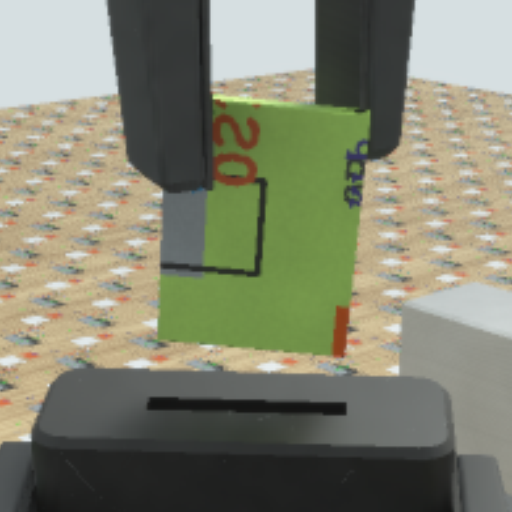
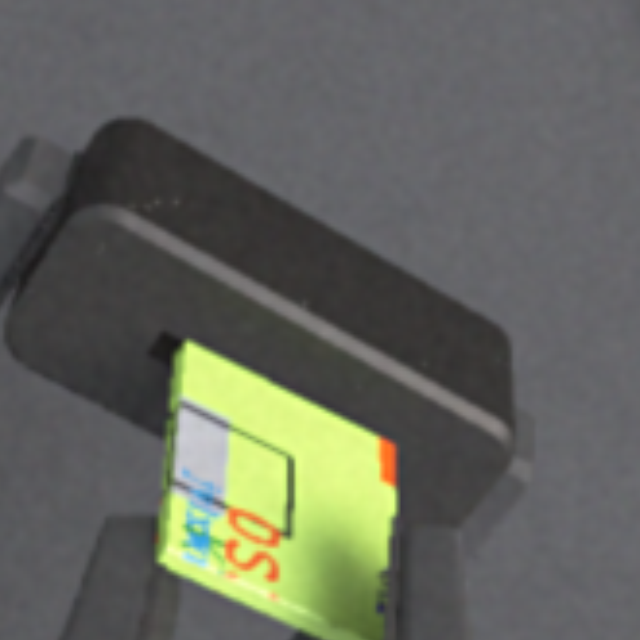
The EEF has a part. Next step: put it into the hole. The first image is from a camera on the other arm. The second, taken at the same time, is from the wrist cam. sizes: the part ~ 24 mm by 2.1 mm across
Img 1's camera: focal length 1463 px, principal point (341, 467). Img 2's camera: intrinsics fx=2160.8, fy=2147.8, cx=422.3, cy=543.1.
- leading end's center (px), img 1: (251, 346)
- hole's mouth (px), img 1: (247, 406)
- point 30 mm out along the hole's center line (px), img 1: (245, 179)
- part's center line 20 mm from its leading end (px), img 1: (262, 199)
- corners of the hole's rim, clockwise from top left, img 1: (149, 396), (346, 402), (346, 415), (145, 409)
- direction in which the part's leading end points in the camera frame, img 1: [-0.09, 0.85, 0.51]
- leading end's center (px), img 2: (286, 400)
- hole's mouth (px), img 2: (262, 400)
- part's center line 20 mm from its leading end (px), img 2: (282, 525)
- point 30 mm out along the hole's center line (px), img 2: (238, 575)
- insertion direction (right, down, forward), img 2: [0.01, -0.59, 0.80]
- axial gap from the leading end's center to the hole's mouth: 6.1 mm
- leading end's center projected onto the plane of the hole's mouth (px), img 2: (290, 368)
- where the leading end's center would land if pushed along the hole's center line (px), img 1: (252, 388)
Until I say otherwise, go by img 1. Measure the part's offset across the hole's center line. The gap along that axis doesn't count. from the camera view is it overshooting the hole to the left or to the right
to the right
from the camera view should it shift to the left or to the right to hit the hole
to the left
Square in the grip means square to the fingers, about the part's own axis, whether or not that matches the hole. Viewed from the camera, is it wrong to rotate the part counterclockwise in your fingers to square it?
No
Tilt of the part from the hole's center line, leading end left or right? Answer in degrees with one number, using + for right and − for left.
-4
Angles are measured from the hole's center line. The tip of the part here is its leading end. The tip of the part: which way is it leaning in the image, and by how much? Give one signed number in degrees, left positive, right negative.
4°
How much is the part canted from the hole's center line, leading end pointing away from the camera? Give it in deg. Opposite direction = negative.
+1
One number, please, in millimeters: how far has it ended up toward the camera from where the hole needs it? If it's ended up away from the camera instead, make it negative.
-5.0 mm
